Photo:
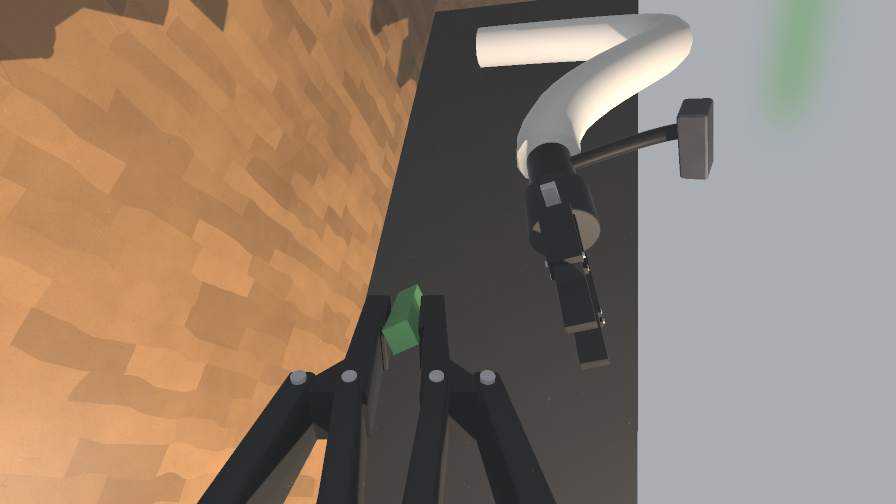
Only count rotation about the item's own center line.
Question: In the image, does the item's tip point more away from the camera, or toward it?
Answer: away
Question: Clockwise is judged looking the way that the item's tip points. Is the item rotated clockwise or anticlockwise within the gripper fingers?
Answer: anticlockwise
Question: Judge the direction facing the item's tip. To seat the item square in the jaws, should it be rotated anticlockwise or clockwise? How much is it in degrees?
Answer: anticlockwise, 25°
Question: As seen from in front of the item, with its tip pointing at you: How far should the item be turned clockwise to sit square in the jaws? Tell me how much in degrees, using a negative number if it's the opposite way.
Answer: -25
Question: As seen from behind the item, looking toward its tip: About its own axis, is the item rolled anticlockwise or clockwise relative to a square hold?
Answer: anticlockwise
